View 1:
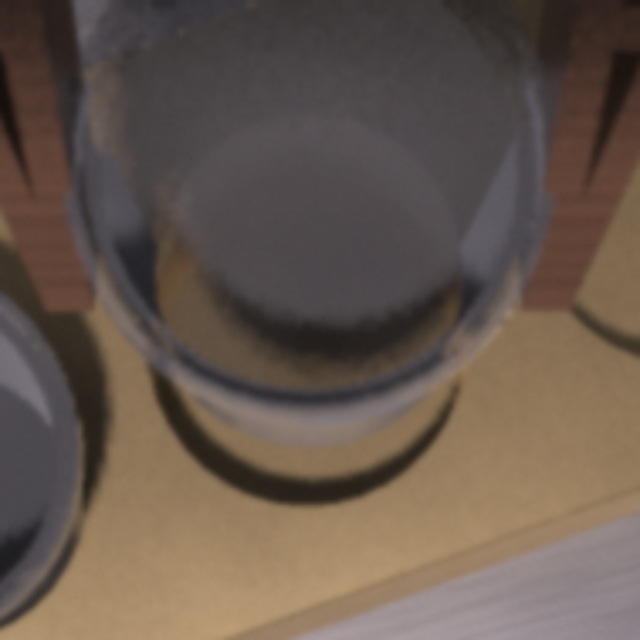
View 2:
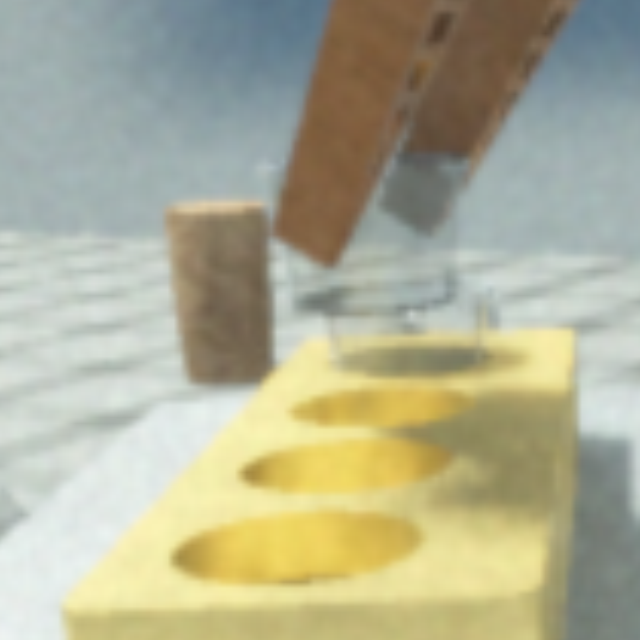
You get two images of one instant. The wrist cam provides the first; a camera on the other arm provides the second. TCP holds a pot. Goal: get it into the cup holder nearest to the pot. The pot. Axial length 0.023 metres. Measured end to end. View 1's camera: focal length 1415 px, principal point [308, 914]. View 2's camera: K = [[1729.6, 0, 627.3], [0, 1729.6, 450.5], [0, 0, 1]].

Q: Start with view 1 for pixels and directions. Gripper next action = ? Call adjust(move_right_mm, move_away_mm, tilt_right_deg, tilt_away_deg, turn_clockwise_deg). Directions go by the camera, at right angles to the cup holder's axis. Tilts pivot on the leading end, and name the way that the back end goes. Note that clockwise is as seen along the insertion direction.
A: adjust(-0.2, 0.1, 0, 0, 0)
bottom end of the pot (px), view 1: [309, 279]
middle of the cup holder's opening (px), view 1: [306, 341]
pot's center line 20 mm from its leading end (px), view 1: [309, 181]
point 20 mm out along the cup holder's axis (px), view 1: [306, 268]
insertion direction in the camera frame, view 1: [0.00, -0.10, 1.00]
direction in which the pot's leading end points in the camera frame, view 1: [0.00, -0.10, 1.00]
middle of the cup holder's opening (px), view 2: [382, 405]
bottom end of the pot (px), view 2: [373, 301]
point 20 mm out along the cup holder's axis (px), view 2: [374, 288]
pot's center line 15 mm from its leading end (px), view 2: [367, 211]
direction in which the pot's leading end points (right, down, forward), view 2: [0.03, 0.97, 0.25]
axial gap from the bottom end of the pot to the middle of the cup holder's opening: 17.8 mm
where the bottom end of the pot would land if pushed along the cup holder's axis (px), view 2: [381, 405]
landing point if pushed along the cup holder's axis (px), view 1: [309, 342]
